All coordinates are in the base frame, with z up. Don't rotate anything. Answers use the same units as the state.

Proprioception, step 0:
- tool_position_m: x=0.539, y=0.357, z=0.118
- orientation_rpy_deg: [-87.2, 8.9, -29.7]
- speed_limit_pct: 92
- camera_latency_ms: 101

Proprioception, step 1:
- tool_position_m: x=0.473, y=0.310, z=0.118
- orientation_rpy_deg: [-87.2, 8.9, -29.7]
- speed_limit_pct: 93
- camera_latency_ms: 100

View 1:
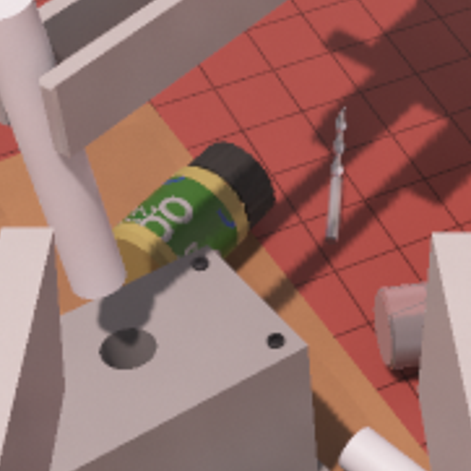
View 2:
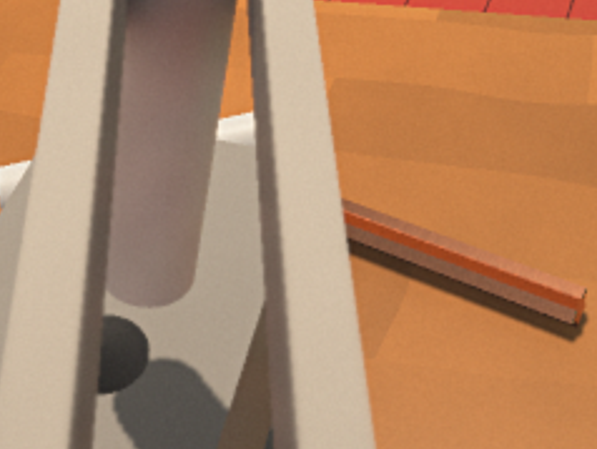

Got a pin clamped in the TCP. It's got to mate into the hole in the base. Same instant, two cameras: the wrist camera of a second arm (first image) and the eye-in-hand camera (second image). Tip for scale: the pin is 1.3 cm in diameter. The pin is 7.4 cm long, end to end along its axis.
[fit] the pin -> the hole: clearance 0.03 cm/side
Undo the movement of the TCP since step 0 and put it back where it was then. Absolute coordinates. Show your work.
Now at x=0.473, y=0.310, z=0.118
Move by x=0.066, y=0.047, z=0.000
x: 0.473 + 0.066 = 0.539
y: 0.310 + 0.047 = 0.357
z: 0.118 + 0.000 = 0.118
Answer: x=0.539, y=0.357, z=0.118
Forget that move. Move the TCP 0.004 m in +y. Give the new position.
x=0.473, y=0.314, z=0.118
